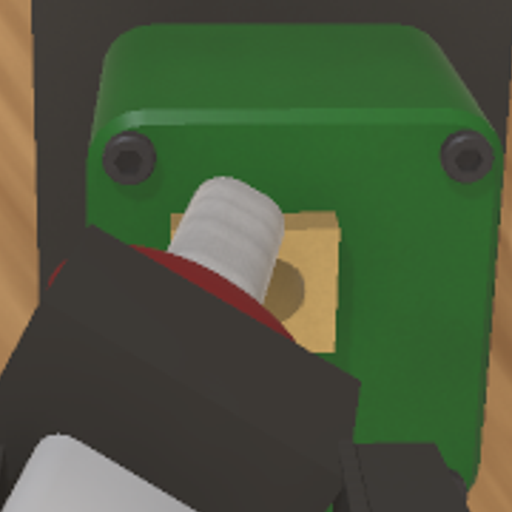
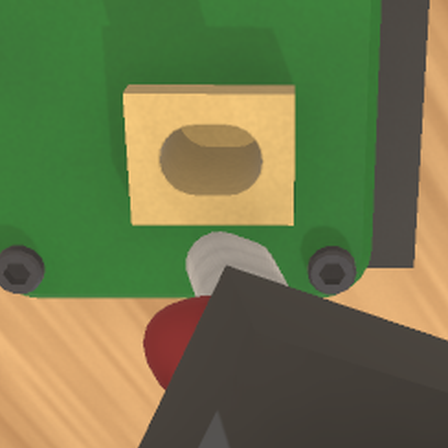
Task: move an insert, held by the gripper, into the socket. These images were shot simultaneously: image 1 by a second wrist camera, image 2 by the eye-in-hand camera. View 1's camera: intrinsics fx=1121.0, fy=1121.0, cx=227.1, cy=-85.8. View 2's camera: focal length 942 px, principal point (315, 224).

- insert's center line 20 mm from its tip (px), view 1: (201, 307)
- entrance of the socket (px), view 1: (254, 293)
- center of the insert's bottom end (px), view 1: (239, 213)
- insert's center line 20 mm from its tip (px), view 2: (264, 340)

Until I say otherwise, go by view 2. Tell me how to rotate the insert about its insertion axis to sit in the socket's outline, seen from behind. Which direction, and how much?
Counterclockwise, 26 degrees

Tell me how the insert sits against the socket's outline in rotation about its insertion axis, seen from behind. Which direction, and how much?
Clockwise, 26 degrees
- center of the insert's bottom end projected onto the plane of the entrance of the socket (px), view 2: (231, 253)

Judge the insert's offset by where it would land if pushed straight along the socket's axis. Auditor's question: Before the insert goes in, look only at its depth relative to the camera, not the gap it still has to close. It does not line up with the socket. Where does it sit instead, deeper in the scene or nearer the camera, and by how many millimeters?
Deeper in the scene, 11.9 mm

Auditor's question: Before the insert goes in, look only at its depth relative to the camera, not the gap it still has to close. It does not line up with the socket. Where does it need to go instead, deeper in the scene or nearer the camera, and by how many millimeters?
Nearer the camera, 11.9 mm
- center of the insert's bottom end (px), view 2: (229, 263)
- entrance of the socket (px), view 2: (211, 161)
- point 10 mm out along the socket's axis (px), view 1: (259, 341)
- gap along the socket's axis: 3.2 mm
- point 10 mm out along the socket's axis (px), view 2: (204, 190)
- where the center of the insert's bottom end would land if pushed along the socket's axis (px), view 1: (237, 200)

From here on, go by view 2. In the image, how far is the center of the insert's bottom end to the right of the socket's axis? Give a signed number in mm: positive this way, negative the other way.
4.7

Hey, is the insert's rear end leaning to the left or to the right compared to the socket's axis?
right

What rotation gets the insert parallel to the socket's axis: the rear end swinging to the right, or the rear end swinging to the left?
left
